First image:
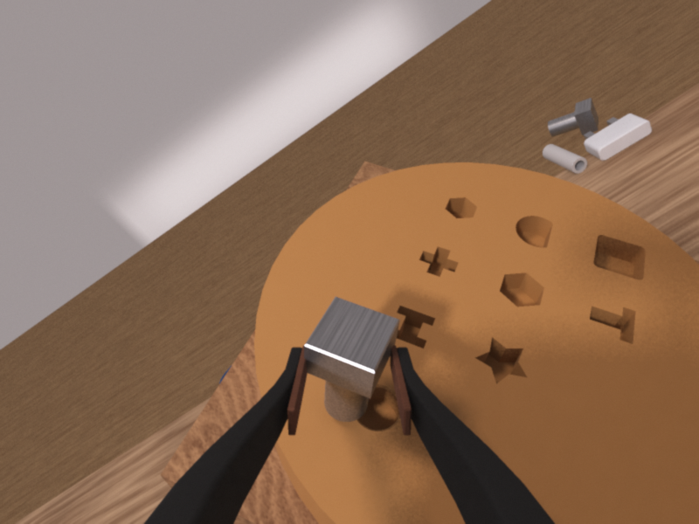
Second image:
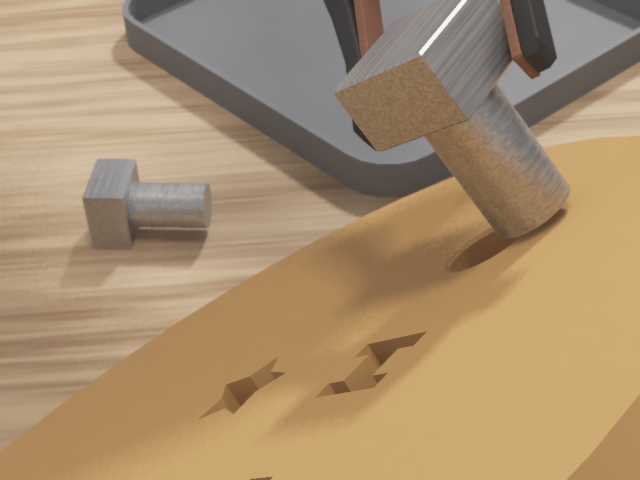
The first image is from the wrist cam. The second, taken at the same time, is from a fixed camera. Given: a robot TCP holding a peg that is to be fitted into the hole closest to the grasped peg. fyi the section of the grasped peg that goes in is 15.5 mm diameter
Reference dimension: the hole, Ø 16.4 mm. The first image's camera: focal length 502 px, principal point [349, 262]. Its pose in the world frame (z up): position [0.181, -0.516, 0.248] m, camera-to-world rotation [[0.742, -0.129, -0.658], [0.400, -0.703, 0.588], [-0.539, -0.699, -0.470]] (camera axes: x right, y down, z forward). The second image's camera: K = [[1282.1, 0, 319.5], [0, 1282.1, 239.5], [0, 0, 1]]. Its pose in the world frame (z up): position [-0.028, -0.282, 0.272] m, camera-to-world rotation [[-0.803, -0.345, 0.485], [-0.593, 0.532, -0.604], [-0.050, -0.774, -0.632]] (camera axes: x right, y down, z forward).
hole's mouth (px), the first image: [377, 407]
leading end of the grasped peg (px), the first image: [345, 402]
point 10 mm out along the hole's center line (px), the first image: [379, 395]
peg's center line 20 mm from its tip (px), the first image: [349, 369]
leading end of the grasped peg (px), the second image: [533, 209]
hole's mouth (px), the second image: [486, 244]
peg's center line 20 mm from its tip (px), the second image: [470, 124]
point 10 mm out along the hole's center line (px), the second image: [459, 199]
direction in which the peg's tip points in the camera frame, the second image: [0.60, 0.74, 0.31]
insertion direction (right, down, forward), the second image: [0.53, 0.82, 0.21]
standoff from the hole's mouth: 2.5 mm
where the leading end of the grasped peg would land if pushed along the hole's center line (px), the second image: [540, 221]
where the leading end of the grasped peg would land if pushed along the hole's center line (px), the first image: [345, 405]

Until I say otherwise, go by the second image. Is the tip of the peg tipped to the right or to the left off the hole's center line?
right

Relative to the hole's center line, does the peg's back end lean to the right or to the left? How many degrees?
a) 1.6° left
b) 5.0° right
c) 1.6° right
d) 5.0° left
d

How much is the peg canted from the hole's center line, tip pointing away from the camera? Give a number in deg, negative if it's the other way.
6.8

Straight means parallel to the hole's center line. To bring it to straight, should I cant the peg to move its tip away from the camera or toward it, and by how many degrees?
Tip toward the camera, 6.8°

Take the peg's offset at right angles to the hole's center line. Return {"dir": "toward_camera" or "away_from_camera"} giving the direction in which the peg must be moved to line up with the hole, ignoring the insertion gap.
{"dir": "away_from_camera"}

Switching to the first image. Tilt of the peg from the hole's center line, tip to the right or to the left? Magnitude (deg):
1.4° left
